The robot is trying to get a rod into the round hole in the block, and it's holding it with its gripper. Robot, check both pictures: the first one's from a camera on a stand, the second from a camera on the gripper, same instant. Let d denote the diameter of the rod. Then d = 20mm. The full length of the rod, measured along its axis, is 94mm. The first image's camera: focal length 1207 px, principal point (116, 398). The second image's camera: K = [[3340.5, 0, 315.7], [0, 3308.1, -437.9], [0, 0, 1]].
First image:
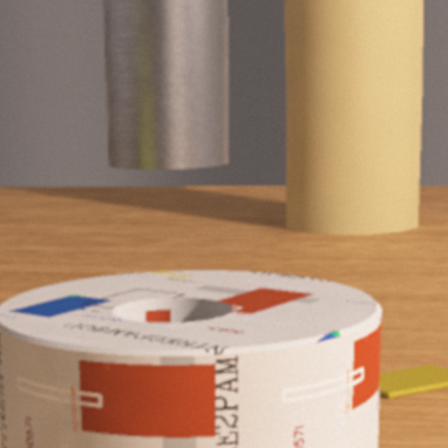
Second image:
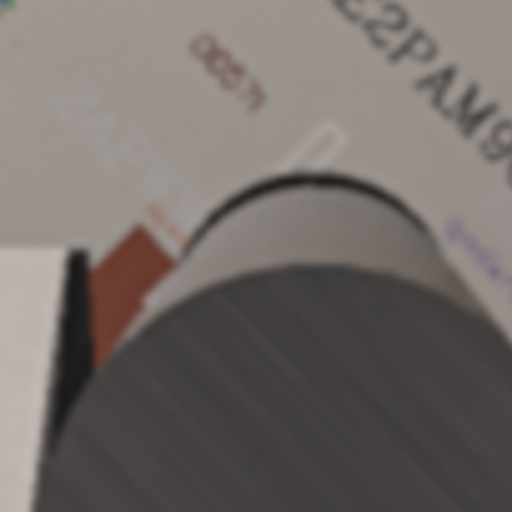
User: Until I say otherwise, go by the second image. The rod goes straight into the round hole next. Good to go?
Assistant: Yes. It's lined up and straight, so slide it straight in.
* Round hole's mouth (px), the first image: (172, 309)
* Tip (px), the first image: (168, 163)
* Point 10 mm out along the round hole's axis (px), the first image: (171, 251)
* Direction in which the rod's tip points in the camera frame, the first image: [0.03, 0.96, 0.28]
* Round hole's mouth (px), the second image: (313, 317)
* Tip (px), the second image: (316, 345)
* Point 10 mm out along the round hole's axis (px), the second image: (313, 327)
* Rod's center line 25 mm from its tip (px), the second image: (316, 379)
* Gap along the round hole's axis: 24.8 mm
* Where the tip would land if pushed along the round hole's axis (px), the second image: (316, 319)
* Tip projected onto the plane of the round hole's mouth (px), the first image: (171, 309)
